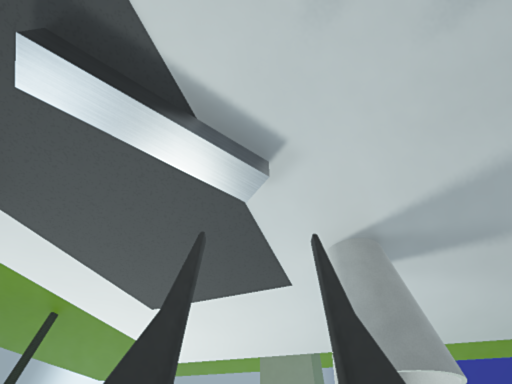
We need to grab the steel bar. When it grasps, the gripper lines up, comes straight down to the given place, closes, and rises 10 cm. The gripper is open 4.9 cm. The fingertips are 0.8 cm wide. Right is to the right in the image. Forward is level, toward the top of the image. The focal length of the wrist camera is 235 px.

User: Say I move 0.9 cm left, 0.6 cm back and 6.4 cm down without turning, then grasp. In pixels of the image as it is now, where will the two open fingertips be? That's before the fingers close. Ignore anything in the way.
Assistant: [211, 168] and [282, 169]

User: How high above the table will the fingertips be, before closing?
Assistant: 1.0 cm

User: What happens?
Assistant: A finger hits the steel bar on the way in.

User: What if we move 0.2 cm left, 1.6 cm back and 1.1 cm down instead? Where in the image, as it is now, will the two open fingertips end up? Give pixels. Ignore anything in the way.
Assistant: [208, 238] and [299, 240]

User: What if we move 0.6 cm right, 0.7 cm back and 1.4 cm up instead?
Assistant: [214, 270] and [327, 272]

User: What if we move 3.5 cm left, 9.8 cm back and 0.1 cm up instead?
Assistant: [176, 321] and [243, 323]

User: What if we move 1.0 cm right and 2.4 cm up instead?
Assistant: [220, 284] and [348, 287]

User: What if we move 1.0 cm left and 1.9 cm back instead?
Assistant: [190, 259] and [285, 261]
